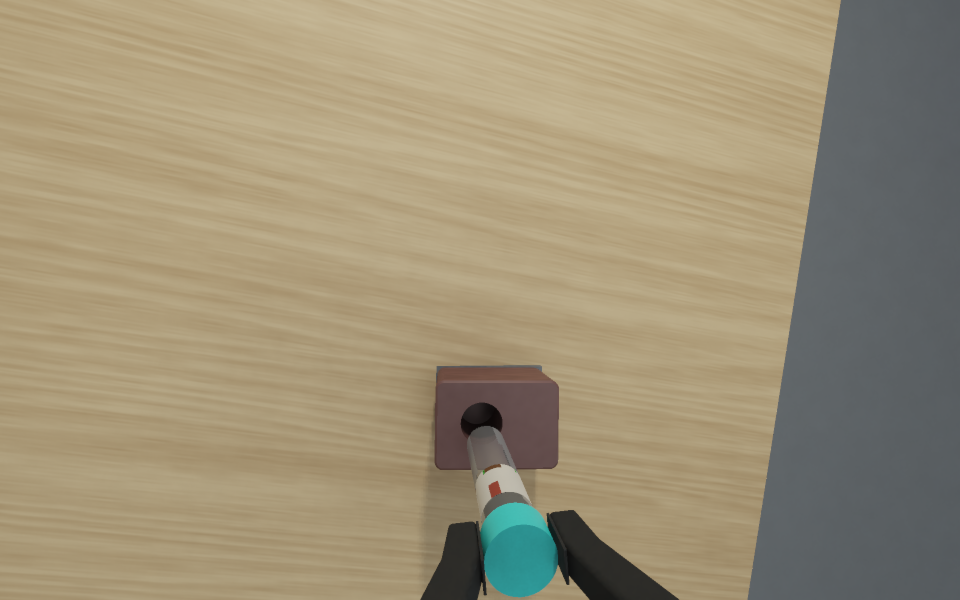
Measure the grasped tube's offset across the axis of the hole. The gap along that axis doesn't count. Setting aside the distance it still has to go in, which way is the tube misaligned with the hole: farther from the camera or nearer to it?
Farther
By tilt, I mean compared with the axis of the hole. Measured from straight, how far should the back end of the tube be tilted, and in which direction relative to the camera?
4.1°, toward the camera
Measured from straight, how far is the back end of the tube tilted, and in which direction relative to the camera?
4.1°, away from the camera
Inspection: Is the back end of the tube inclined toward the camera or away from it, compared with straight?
The back end is inclined 4.1° away from the camera.
